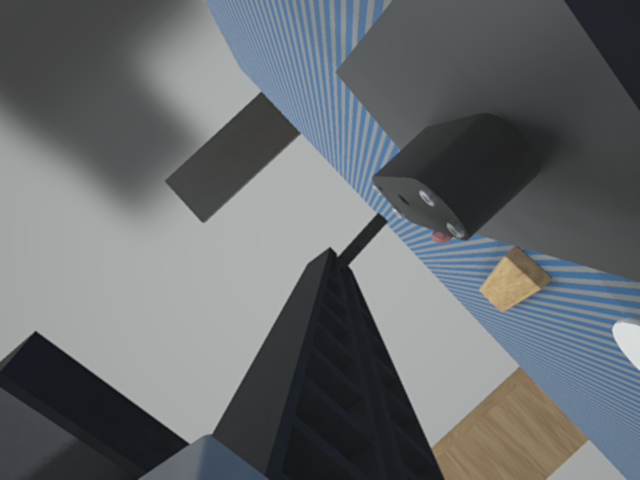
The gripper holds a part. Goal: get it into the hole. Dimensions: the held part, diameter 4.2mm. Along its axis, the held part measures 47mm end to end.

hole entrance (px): [404, 200]
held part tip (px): [382, 217]
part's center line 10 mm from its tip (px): [360, 242]
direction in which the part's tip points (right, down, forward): [0.68, -0.74, 0.05]
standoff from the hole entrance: 7.8 mm
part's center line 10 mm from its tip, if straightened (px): [358, 240]
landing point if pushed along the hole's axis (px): [402, 199]

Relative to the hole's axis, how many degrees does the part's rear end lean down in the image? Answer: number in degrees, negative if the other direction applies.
5

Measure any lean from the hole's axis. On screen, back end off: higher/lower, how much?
Lower, 5°

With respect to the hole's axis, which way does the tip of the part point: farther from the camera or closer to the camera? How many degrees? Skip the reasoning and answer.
3° farther
